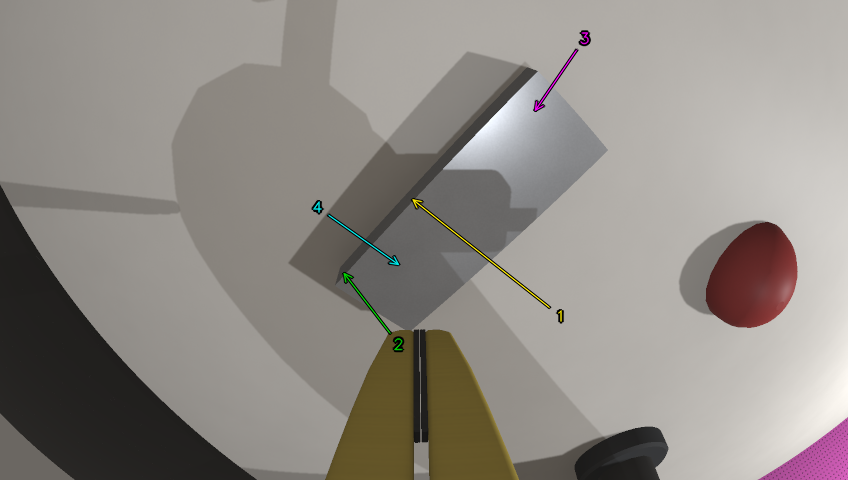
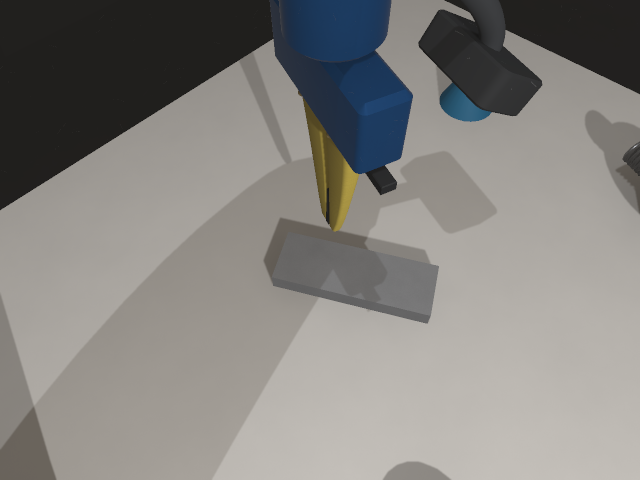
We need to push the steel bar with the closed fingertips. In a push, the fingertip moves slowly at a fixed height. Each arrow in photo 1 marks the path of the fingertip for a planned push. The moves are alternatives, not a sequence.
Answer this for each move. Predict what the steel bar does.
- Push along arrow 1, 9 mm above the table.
It slides, and turns clockwise by about 40° (seen from above).
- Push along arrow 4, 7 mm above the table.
It slides, and turns counterclockwise by about 20° (seen from above).
